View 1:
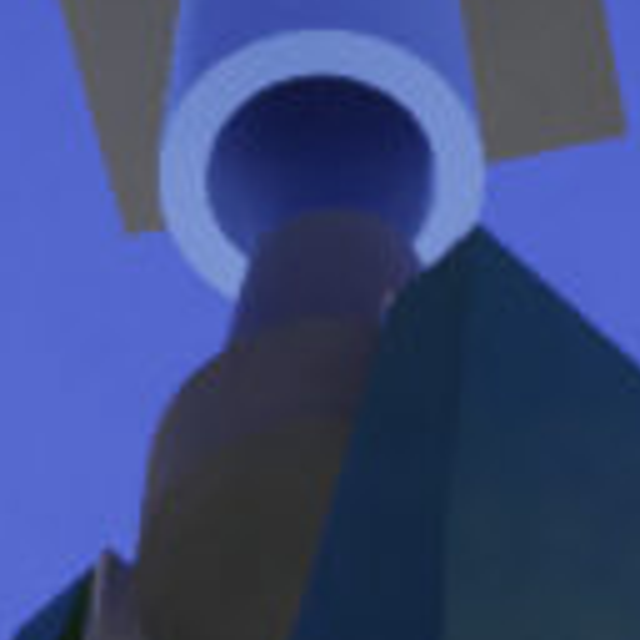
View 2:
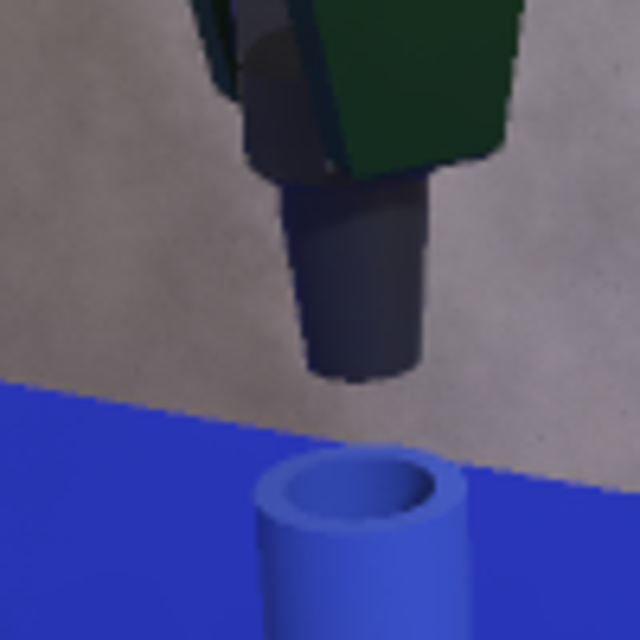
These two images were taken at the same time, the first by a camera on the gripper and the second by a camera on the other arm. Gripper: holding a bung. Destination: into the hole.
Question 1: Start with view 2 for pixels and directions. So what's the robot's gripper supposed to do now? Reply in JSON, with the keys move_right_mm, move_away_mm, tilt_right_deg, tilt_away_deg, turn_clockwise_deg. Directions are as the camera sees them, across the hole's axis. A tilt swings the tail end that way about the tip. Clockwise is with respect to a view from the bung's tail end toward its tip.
{"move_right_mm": -0.8, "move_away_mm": -0.3, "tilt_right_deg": 1, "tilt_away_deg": 0, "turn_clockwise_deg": 0}
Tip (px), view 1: (335, 291)
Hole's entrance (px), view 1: (321, 181)
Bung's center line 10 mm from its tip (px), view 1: (336, 395)
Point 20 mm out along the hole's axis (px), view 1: (323, 375)
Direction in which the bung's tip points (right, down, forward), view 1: [-0.02, -0.31, 0.95]
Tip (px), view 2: (364, 360)
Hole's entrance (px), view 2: (360, 487)
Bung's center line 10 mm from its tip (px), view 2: (356, 242)
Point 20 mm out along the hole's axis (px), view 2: (348, 256)
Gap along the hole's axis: 11.0 mm
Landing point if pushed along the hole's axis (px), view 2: (370, 485)
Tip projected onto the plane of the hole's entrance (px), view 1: (333, 191)
